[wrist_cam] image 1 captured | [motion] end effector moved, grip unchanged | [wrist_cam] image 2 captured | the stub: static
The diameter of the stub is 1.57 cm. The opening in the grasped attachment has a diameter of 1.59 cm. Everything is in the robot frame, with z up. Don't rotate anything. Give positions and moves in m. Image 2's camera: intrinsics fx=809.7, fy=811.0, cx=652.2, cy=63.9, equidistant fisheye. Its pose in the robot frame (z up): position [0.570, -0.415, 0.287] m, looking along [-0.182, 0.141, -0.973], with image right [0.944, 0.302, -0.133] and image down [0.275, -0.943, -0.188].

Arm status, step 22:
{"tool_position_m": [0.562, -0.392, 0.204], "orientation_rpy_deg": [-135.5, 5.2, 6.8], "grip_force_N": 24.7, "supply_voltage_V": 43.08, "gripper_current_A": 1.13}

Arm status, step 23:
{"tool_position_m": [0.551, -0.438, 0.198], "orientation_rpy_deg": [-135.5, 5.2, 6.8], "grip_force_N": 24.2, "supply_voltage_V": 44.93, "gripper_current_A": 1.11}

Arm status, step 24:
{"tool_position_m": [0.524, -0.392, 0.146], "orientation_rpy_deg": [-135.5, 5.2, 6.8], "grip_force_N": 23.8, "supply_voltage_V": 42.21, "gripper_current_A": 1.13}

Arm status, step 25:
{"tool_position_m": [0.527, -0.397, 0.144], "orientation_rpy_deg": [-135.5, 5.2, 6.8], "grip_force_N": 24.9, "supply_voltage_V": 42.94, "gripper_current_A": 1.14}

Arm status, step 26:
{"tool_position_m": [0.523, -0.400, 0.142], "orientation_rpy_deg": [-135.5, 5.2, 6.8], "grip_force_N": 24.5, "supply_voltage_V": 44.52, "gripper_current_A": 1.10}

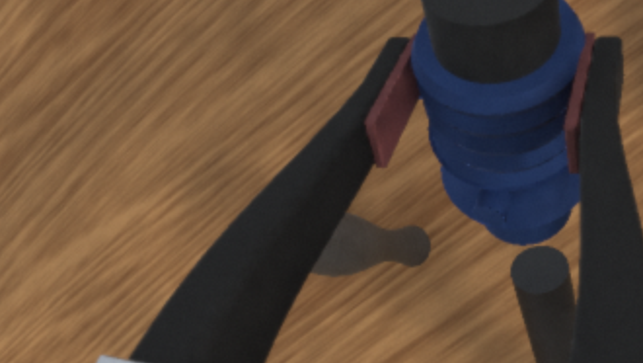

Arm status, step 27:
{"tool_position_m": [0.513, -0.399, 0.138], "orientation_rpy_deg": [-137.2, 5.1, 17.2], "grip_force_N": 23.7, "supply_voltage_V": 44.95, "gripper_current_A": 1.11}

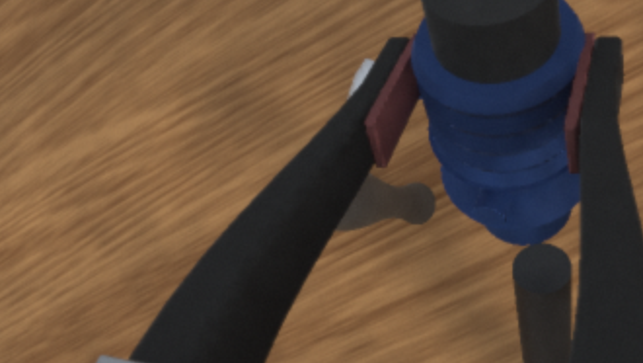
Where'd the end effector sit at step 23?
[0.551, -0.438, 0.198]
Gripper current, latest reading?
1.11 A
